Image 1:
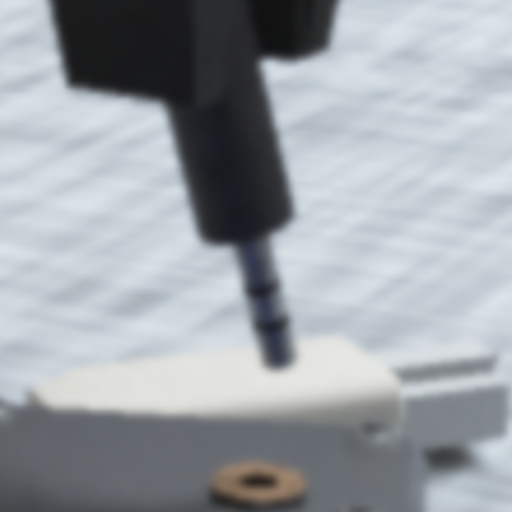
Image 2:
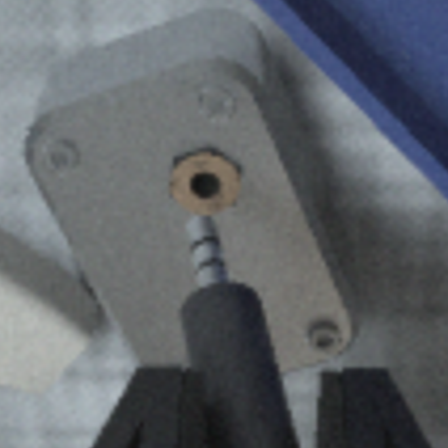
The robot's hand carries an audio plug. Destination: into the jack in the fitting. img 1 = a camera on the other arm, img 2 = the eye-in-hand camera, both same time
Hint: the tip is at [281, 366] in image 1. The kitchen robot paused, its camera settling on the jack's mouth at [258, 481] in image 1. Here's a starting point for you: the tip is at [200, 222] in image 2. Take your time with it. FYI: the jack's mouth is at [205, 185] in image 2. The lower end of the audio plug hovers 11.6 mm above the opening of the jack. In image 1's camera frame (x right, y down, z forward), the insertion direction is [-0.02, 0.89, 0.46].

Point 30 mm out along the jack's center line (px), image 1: [271, 163]
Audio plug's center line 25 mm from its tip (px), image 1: [217, 105]
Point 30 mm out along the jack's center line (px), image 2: [194, 331]
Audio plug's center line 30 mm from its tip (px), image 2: [247, 426]
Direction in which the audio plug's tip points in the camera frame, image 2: [-0.18, -0.59, 0.79]
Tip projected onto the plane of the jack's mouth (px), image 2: [204, 172]
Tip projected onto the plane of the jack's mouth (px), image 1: [276, 485]

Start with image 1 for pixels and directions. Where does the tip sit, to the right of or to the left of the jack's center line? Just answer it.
Right

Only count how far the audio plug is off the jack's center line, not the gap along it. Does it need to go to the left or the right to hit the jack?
left

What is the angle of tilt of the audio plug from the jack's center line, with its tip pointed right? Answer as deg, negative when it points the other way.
15

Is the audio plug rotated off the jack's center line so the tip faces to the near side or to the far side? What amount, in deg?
Far side, 5°

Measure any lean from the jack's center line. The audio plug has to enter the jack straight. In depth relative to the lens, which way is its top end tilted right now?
Toward the lens

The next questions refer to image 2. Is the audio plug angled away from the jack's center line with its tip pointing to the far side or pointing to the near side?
Near side

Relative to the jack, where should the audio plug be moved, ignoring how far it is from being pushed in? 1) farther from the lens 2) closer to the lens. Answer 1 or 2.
1

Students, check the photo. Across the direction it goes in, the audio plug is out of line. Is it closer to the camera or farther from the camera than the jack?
Closer
